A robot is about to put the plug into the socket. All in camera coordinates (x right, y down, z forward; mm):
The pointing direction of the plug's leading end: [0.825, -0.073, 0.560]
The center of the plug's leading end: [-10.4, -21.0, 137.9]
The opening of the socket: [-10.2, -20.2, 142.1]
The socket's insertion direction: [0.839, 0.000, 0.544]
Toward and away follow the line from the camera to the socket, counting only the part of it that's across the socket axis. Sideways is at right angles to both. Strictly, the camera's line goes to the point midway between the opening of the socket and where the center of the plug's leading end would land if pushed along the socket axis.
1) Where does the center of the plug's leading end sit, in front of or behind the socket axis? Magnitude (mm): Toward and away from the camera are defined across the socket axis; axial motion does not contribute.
in front, 3.2 mm
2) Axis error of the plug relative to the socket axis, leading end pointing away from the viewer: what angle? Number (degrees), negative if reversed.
1.9
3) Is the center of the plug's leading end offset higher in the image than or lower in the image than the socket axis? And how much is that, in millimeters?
higher, 1.4 mm
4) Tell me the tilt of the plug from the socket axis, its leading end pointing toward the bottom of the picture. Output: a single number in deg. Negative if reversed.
-3.9
